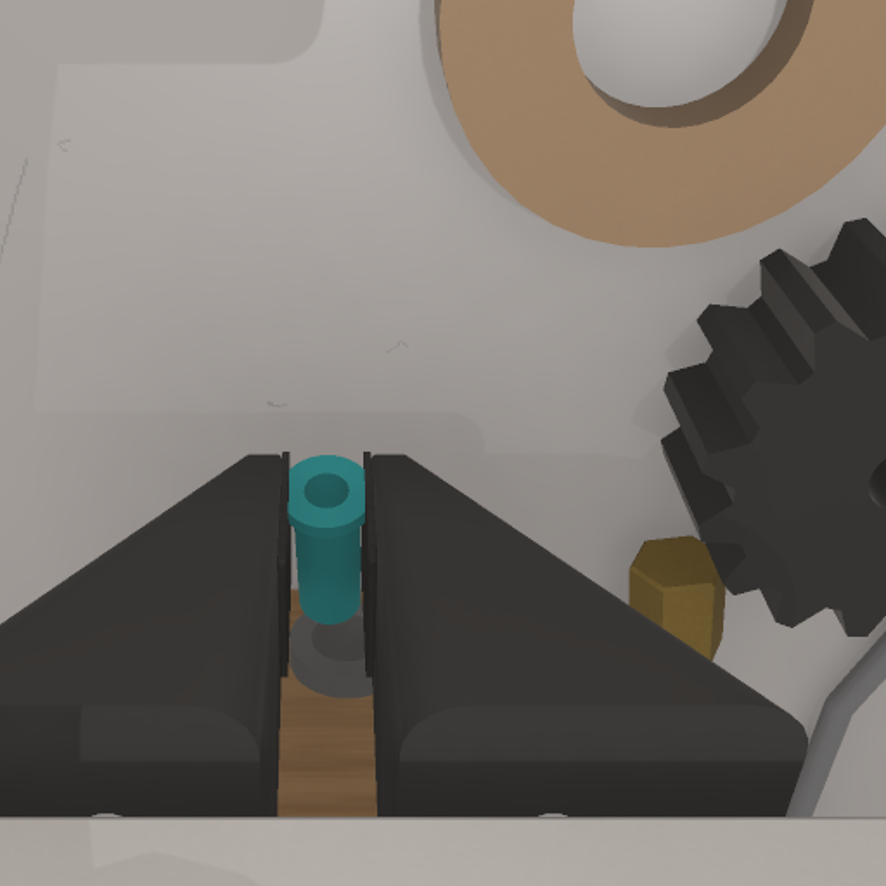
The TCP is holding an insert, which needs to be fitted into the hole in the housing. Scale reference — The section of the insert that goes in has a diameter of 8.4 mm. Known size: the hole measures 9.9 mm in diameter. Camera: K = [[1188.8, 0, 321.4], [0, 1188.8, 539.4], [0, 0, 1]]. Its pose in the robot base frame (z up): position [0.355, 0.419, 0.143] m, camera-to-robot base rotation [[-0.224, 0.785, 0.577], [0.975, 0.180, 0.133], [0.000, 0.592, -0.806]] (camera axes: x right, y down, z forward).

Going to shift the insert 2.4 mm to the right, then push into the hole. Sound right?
Not yet. Swing the insert's rear end 17° away from the viewer, pivoting on its tip. Then make that move, and push it straight in.
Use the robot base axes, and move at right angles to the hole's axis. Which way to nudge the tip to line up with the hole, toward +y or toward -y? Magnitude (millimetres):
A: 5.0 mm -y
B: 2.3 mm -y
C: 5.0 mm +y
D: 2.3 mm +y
D
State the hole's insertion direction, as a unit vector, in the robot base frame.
[0.97, 0.22, 0.00]
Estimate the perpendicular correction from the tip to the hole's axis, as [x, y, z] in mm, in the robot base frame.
[-0.5, 2.3, 0.4]
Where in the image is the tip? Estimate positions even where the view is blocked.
[330, 598]
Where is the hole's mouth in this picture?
[346, 637]
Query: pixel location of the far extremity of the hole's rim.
[346, 614]
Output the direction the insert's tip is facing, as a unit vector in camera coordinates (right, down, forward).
[0.02, 0.60, 0.80]
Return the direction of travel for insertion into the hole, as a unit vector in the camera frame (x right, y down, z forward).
[0.00, 0.81, 0.59]
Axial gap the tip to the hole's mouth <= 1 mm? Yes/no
no
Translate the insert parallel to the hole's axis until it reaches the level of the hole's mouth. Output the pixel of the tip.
[329, 635]
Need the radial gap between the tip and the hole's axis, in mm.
2.4
